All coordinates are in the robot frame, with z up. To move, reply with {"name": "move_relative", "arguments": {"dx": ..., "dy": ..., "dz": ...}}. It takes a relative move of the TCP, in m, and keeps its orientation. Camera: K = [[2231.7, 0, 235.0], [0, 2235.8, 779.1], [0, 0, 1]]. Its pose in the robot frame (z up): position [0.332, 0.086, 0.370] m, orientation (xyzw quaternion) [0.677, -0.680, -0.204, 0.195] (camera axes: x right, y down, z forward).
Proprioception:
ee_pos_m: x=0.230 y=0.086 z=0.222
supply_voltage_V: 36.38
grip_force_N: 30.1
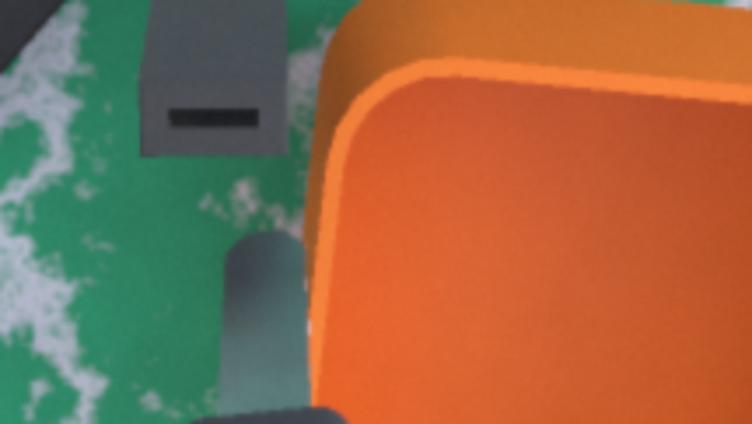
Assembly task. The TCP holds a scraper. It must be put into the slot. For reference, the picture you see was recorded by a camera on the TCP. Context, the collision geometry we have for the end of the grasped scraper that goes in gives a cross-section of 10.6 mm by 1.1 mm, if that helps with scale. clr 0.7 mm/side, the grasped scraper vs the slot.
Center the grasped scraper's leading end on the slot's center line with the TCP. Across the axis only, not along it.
{"name": "move_relative", "arguments": {"dx": 0.013, "dy": 0.007, "dz": 0.000}}
